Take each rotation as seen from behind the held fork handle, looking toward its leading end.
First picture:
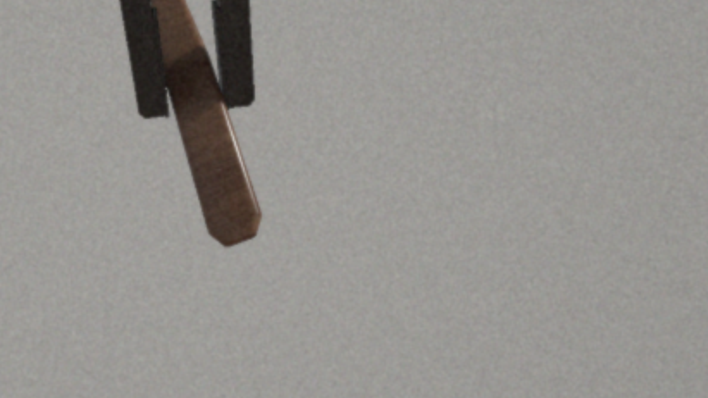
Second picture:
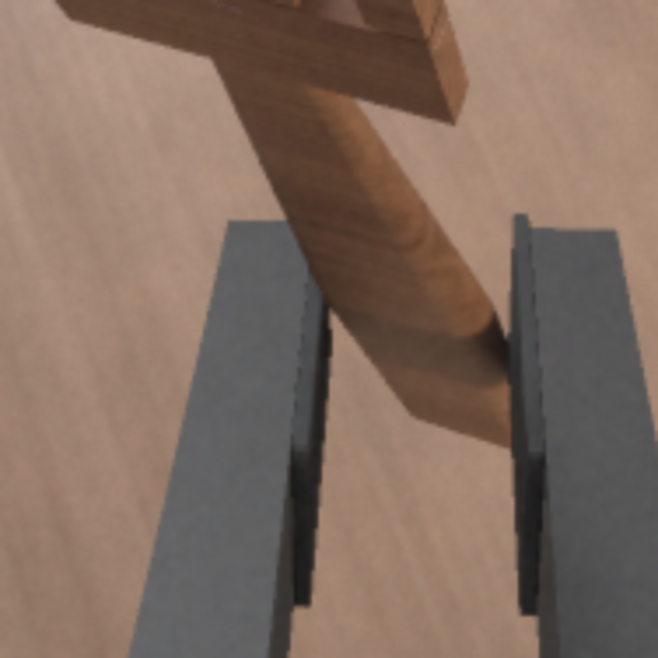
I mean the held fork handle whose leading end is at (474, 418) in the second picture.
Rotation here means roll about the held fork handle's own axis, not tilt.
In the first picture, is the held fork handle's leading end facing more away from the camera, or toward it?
toward
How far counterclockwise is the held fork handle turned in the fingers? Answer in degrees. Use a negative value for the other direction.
-17
